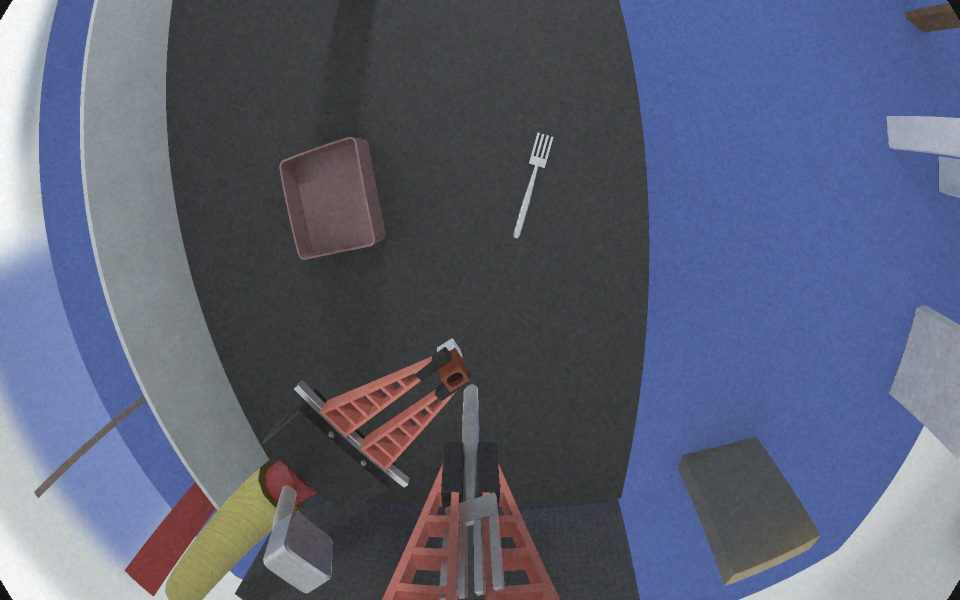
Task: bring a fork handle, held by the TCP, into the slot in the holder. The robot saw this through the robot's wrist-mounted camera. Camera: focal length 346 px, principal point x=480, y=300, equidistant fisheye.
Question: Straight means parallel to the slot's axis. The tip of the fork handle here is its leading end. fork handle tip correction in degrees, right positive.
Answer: -8
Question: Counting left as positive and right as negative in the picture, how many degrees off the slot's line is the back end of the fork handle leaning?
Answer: 8°
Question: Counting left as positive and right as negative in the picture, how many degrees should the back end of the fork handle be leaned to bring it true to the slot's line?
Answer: -8°
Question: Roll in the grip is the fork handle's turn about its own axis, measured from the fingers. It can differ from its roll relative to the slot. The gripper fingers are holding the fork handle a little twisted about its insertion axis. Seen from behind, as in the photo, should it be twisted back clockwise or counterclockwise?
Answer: Clockwise
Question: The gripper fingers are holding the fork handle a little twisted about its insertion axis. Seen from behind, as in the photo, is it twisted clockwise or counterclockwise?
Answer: Counterclockwise
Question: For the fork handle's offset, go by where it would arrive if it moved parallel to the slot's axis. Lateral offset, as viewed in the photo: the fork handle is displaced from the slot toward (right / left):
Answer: Right
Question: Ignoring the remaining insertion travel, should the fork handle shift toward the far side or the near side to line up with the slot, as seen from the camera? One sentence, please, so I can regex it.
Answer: It should shift toward the far side.
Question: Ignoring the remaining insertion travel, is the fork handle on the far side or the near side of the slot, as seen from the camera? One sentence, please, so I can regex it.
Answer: It is on the near side.
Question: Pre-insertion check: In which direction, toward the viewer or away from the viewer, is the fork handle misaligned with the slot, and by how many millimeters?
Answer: Toward the viewer, 2.9 mm
